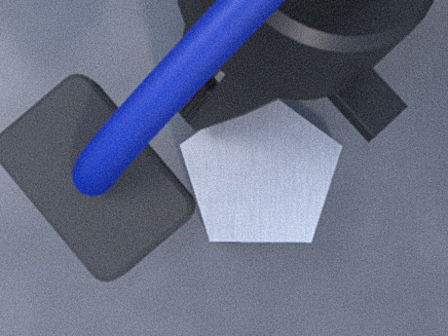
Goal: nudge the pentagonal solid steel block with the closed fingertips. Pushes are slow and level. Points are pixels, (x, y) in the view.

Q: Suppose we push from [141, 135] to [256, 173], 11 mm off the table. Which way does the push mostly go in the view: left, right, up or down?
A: right

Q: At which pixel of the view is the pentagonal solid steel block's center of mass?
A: [260, 173]

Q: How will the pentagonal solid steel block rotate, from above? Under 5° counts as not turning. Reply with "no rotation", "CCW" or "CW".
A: no rotation
